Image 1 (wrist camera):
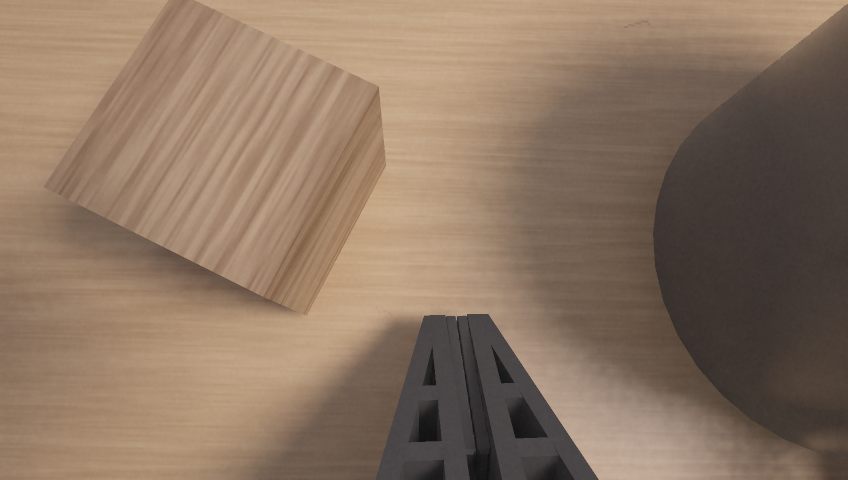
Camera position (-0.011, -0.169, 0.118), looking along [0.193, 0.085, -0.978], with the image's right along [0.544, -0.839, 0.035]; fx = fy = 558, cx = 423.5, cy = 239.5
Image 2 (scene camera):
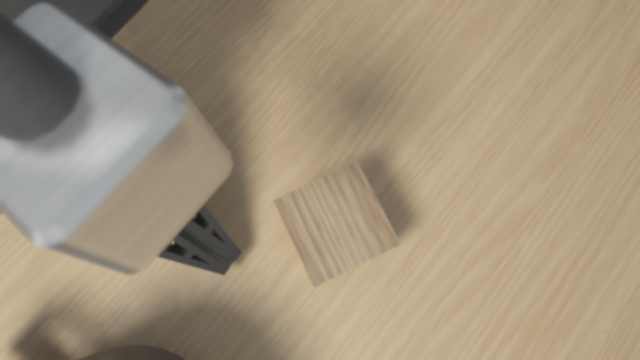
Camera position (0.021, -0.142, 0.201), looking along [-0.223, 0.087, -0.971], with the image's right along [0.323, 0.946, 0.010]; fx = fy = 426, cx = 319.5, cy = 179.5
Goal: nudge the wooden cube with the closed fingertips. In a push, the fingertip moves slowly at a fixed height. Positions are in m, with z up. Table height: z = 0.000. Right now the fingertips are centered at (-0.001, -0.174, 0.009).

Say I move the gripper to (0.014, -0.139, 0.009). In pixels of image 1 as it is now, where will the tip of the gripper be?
(347, 173)

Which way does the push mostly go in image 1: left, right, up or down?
up

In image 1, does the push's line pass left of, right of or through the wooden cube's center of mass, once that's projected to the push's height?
Right of it

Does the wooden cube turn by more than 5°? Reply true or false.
true
